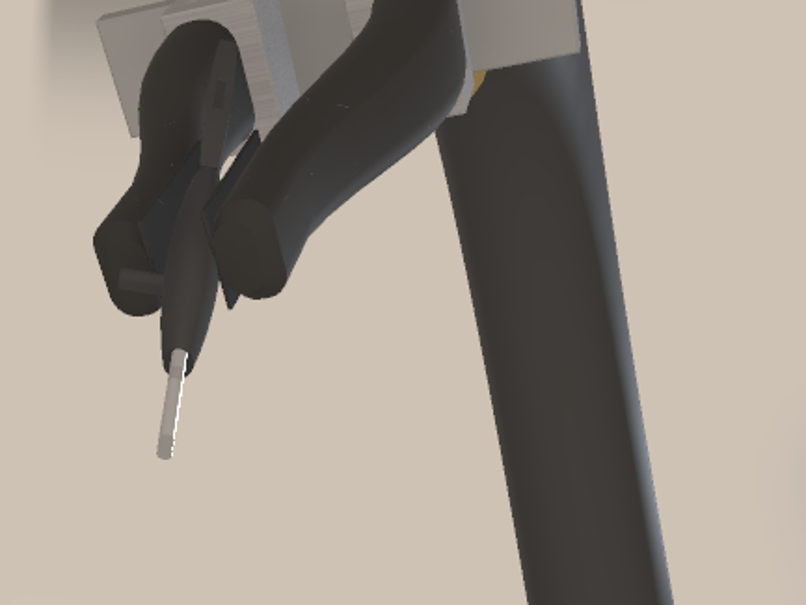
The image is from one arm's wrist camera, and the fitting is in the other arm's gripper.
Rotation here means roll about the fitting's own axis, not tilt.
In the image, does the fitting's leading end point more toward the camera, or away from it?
toward
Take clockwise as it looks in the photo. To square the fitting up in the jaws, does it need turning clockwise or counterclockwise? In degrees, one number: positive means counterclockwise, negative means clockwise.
26
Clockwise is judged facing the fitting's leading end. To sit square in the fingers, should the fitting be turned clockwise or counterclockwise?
counterclockwise
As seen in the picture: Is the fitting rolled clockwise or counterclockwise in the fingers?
clockwise
